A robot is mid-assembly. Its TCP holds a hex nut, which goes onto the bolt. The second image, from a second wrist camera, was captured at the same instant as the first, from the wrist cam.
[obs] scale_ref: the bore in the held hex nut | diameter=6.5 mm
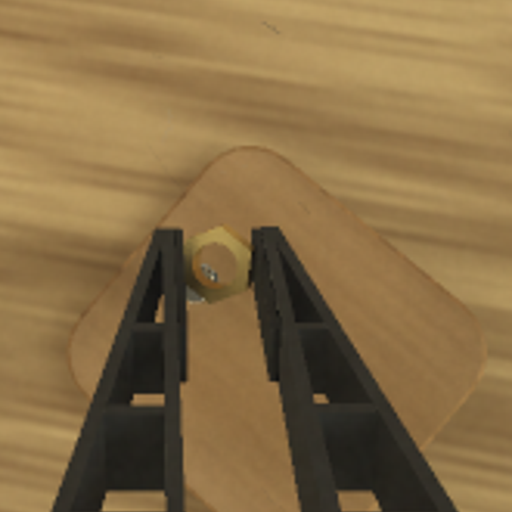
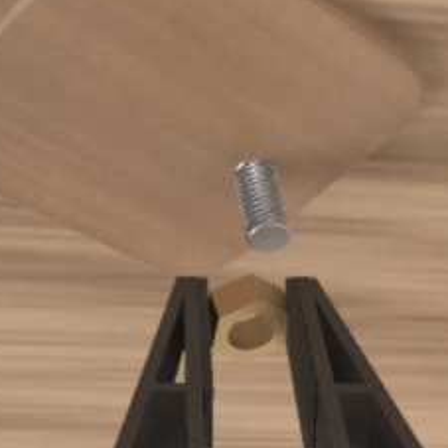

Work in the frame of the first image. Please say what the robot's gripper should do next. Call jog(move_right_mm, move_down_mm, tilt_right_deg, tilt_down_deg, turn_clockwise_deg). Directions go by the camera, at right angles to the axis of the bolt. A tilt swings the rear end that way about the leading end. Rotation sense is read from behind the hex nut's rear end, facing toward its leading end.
jog(-4.5, 3.4, 7, -7, 0)
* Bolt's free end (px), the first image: (194, 283)
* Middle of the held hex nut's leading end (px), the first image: (221, 261)
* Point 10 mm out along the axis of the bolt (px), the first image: (189, 285)
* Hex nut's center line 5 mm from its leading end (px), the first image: (215, 265)
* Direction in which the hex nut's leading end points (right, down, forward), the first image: [0.25, -0.01, 0.97]
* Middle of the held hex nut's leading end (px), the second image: (241, 303)
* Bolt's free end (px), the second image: (268, 239)
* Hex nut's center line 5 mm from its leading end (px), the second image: (252, 331)
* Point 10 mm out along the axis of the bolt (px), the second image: (281, 299)
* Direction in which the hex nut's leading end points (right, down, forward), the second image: [-0.22, -0.61, 0.76]
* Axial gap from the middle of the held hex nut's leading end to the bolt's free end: 8 mm
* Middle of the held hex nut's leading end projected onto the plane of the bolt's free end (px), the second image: (233, 258)
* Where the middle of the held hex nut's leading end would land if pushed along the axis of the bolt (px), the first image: (224, 261)

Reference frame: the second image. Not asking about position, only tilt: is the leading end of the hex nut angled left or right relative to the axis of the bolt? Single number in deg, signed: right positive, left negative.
-8.0

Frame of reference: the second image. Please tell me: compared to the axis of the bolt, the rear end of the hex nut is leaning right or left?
Right
